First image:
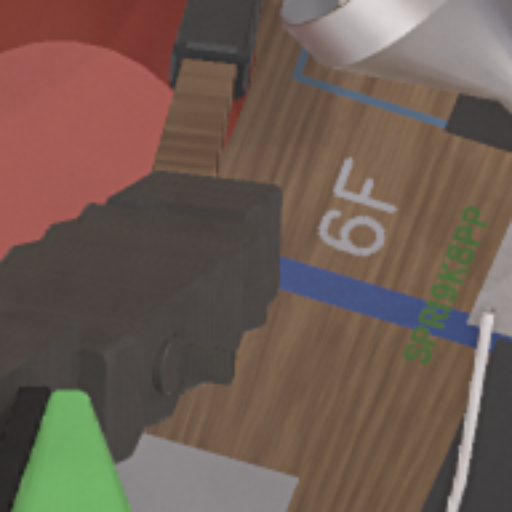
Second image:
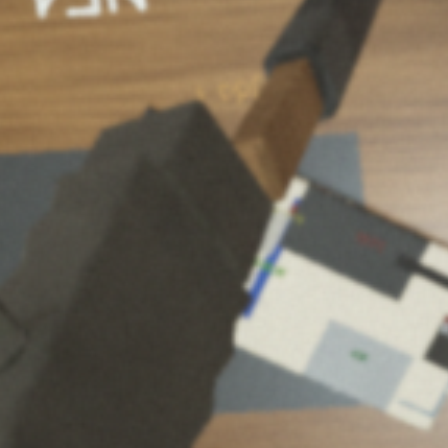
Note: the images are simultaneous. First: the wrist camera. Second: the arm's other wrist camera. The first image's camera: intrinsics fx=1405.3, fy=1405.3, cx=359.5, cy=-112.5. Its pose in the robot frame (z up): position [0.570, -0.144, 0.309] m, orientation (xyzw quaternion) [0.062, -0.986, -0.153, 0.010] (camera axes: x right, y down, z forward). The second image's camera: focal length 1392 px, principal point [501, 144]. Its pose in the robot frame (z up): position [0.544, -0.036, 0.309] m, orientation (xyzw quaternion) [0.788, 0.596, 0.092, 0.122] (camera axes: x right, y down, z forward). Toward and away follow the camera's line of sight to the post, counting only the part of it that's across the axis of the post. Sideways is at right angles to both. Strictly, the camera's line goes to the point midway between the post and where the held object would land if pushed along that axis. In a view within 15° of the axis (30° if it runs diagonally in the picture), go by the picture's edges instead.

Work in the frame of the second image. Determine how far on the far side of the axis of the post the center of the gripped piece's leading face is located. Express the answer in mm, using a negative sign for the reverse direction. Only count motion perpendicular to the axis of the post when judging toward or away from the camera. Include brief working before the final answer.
The second image: leading end at [189, 169], post at [252, 177]
The first image: leading end at [215, 232], post at [175, 213]
Let g be the gap along the axis, d the offset away from the second image's camera, and s the offset to the right in the second image
s ≈ -5.2 mm
In the second image it looks 1.8 mm out along the axis: 0.37 g + 0.93 d + 0.05 s = 1.8
In the first image it looks 1.0 mm out along the axis: 0.52 g - 0.56 d + 0.65 s = 1.0
Solving: g = 7.6 mm, d = -0.8 mm
=> -0.8
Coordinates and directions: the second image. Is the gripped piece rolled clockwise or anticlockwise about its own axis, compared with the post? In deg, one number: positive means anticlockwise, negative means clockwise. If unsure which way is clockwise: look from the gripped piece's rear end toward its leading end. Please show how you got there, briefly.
Across its leading end, its midline runs from [148, 112] to [228, 222]
Matched to the post, that would run from [157, 110] to [220, 224]
So it's rolled about 7° anticlockwise
=> 7
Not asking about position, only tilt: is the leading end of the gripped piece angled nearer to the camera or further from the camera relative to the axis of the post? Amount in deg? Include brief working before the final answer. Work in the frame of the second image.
If it were straight, the gripped piece would be seen about 22° from end-on
It's seen about 44° from end-on
Its rear end leans 44 - 22 = 22° further from the camera, so its leading end points nearer to the camera
=> Nearer, 22 deg
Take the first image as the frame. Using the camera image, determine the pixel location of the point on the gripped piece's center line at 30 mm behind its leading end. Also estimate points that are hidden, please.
[54, 352]
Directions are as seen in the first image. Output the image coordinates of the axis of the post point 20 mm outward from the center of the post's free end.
[146, 336]
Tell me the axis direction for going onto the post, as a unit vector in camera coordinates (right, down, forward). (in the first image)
[0.00, -0.30, 0.95]
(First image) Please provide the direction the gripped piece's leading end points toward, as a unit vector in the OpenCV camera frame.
[0.29, -0.05, 0.96]
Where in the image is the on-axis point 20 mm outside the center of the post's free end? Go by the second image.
[209, 260]
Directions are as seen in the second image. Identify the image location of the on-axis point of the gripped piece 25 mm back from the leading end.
[93, 387]
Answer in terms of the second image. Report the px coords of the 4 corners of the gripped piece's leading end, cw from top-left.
[97, 128], [201, 95], [279, 208], [178, 236]
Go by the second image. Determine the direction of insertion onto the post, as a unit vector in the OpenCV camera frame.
[0.00, -0.30, 0.95]
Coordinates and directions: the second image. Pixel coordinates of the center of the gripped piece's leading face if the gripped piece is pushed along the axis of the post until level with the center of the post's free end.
[207, 142]
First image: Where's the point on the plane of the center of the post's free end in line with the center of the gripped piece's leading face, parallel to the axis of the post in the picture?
[222, 191]
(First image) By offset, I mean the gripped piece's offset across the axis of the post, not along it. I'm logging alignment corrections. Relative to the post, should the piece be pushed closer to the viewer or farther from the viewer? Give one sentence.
It should be pushed farther from the viewer.
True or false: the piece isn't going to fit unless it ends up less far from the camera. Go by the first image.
False
